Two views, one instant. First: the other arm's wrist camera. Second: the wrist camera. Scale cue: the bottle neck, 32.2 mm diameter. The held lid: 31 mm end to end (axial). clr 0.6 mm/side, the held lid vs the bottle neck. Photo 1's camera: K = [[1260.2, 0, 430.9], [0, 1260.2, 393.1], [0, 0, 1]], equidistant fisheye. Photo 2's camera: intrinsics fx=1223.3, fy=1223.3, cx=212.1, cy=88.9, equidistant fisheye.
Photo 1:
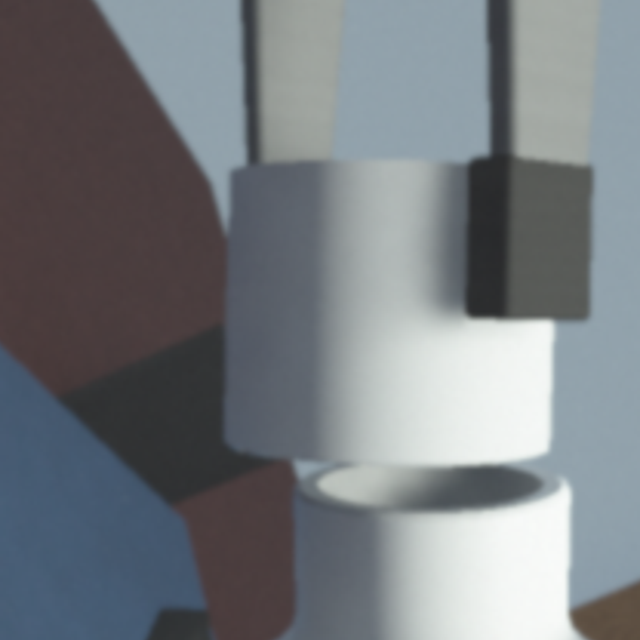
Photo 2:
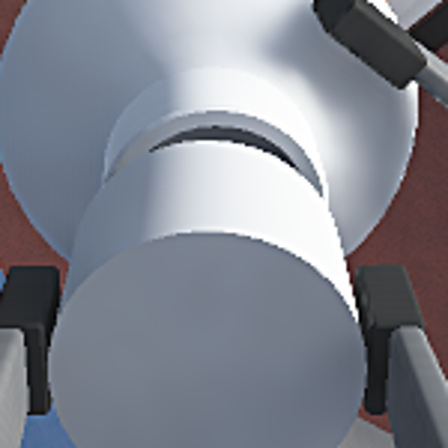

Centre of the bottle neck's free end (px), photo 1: (431, 482)
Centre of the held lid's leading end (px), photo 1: (386, 443)
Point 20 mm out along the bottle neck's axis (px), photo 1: (431, 311)
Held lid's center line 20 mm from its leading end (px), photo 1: (390, 268)
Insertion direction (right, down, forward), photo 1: [0.00, 0.99, 0.15]
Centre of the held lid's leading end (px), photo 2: (207, 266)
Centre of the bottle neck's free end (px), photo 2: (215, 213)
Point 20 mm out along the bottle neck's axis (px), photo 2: (221, 283)
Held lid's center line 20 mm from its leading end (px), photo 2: (207, 334)
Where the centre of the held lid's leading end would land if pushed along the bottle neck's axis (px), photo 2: (205, 249)
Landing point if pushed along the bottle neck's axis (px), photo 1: (387, 486)
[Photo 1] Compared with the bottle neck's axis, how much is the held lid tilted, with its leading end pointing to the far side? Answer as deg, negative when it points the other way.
-4
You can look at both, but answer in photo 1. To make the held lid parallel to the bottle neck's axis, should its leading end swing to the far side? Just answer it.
Yes
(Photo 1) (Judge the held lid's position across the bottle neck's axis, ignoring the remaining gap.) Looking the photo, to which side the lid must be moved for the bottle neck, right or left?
Right
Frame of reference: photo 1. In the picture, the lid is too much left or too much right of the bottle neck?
Too much left
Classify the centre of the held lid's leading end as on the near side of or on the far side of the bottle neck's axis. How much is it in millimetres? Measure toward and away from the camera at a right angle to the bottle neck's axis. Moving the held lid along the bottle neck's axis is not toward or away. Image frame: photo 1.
Near side, 2.5 mm
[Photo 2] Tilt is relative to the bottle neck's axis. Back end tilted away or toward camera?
toward
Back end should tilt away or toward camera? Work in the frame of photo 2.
away
